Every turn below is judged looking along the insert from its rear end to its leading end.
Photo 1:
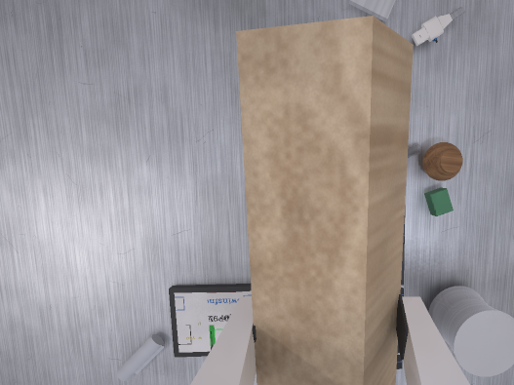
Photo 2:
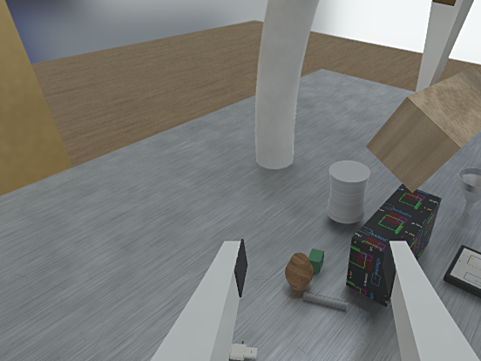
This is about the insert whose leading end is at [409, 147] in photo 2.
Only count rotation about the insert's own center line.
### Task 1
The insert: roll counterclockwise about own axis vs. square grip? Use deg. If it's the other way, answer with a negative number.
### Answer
25
